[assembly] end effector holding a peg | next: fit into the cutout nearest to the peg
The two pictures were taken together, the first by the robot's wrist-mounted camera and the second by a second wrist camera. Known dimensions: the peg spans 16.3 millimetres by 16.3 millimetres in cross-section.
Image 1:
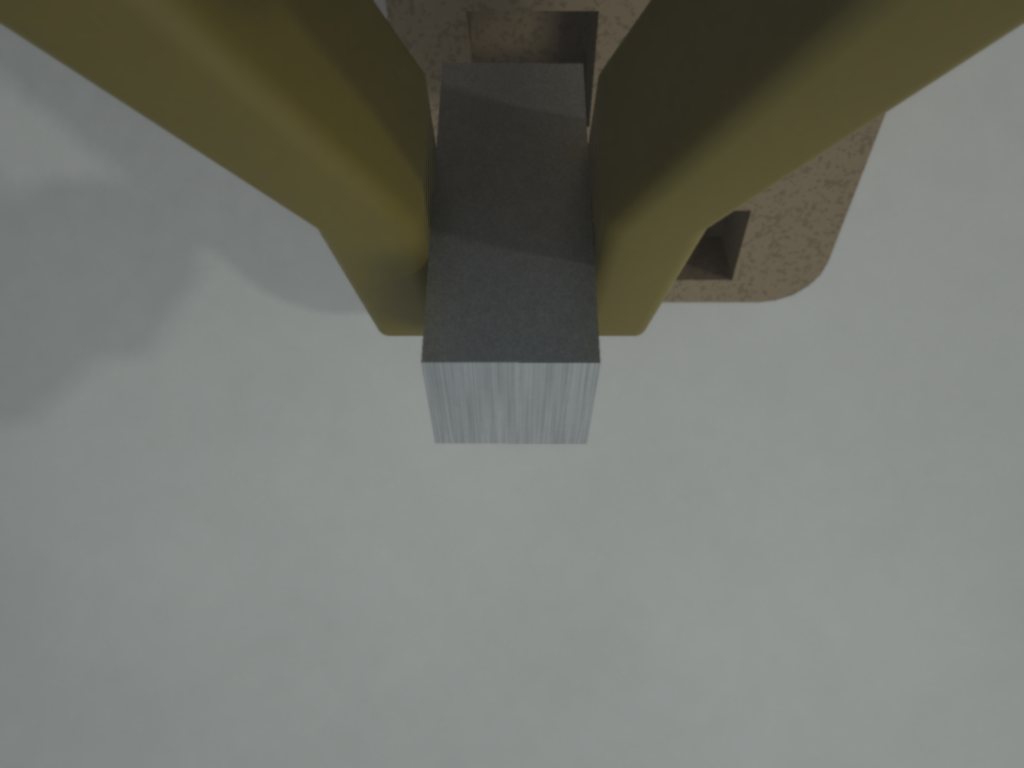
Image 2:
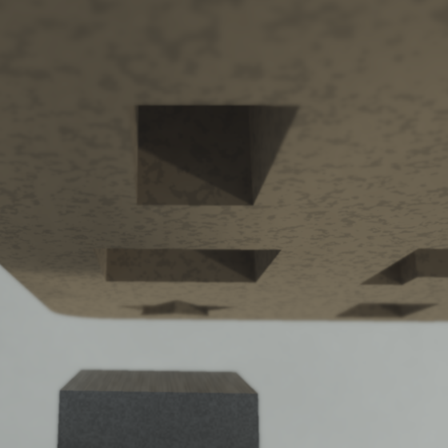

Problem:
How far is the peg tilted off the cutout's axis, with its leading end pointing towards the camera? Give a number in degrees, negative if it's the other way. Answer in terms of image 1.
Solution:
9
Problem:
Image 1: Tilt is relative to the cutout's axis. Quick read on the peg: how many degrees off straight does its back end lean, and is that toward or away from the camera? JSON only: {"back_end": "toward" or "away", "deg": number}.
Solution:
{"back_end": "away", "deg": 9}
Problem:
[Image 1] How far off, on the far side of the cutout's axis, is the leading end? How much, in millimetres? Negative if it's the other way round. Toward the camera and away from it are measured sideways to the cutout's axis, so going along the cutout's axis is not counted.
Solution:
0.0
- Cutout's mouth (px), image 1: [531, 72]
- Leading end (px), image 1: [512, 118]
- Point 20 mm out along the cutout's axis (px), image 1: [533, 163]
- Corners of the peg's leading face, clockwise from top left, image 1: [442, 62], [583, 63], [574, 166], [451, 166]
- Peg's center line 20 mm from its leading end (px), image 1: [511, 242]
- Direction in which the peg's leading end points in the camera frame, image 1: [0.00, -0.86, 0.51]
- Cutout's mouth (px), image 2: [183, 267]
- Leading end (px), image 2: [158, 379]
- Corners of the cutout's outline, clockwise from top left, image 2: [92, 248], [281, 249], [255, 282], [105, 281]
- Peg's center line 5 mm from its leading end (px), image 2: [157, 437]
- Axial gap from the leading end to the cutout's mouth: 10.5 mm
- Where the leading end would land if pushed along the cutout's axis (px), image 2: [158, 267]
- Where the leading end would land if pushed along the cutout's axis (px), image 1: [512, 73]
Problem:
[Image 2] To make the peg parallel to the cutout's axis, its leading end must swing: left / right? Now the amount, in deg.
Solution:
0°
